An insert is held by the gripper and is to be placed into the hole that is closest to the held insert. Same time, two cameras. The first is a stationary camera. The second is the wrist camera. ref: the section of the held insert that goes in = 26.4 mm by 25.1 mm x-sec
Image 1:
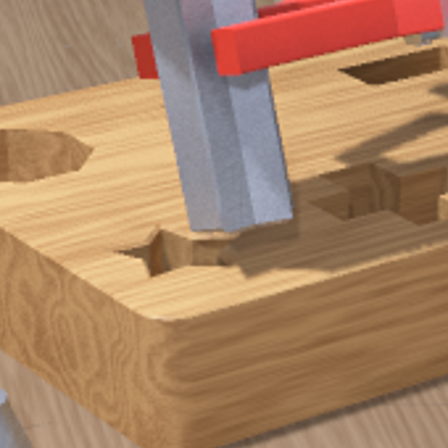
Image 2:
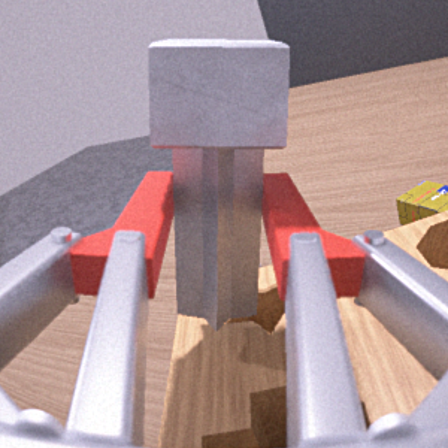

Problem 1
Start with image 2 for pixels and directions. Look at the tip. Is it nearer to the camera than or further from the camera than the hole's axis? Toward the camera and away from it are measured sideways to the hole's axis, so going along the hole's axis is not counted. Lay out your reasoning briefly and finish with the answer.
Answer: Image 2: tip at [216, 310], hole at [266, 303]
Image 1: tip at [248, 225], hole at [177, 249]
Let g be the gap along the axis, d the offset away from image 2's camera, and s the offset to the right in image 2
s ≈ -17.3 mm
In image 2 it looks 2.6 mm out along the axis: 0.82 g + 0.57 d + 0.04 s = 2.6
In image 1 it looks 5.4 mm out along the axis: 0.93 g - 0.24 d + 0.29 s = 5.4
Solving: g = 9.3 mm, d = -7.5 mm
Answer: Nearer

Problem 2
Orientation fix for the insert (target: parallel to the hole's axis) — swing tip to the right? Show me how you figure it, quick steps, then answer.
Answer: Tip at [216, 310]
50 mm back along its center line: [218, 171]
If it were straight, that would be at [170, 178]
The difference has a component of 47.3 px to the right
At about 3.32 px/mm, that's 47.3 / 3.32 = 14.2 mm
Its tail end leans asin(14.2 / 50) = 16° that way, so its tip points to the left
Answer: Yes
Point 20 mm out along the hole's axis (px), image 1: [174, 171]
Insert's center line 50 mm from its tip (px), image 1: [206, 13]
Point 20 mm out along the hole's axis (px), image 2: [253, 259]
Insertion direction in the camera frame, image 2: [0.28, 0.94, 0.19]
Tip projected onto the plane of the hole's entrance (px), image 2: [224, 330]
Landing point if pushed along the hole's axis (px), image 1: [249, 261]
